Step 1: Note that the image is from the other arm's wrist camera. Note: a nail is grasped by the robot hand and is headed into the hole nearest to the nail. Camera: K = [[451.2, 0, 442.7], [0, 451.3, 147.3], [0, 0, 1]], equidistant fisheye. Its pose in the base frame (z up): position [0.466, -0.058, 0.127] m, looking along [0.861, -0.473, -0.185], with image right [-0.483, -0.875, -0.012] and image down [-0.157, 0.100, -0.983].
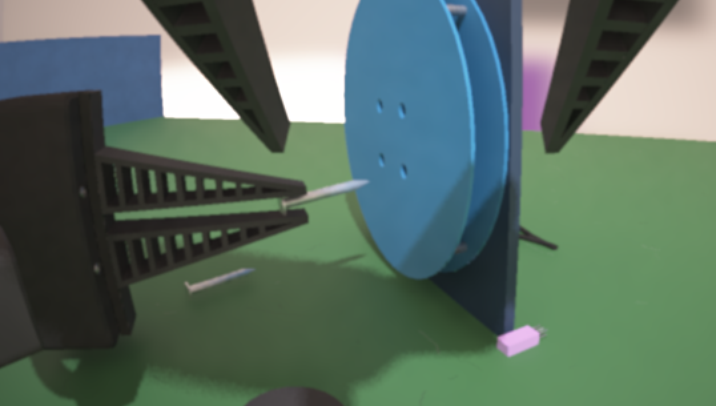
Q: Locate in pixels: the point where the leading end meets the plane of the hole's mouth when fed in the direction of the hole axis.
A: (403, 176)
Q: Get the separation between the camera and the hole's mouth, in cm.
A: 23.8 cm
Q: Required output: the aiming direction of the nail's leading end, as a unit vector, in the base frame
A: [0.11, -0.99, 0.09]
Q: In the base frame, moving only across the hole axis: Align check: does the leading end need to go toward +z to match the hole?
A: Yes
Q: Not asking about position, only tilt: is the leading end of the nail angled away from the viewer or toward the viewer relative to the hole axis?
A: Away
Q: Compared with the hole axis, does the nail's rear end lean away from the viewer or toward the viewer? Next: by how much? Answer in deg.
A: 5° toward
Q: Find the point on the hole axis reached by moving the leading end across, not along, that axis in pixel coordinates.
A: (369, 175)
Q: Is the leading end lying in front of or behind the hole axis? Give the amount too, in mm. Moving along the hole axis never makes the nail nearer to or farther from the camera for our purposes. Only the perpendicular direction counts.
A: 1.4 mm behind
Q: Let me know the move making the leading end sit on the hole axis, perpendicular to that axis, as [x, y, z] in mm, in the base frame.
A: [-0.6, 0.0, 3.3]
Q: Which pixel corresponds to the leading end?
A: (369, 181)
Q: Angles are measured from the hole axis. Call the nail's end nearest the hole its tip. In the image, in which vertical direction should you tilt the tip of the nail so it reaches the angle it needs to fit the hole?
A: Down
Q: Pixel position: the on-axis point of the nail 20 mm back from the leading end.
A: (333, 190)
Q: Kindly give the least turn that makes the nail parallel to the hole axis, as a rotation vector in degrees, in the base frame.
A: [5, 0, -6]
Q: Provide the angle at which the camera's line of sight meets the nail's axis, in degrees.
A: 67
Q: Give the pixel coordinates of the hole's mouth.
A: (403, 170)
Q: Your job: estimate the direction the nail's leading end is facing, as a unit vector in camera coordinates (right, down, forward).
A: [0.81, -0.20, 0.55]
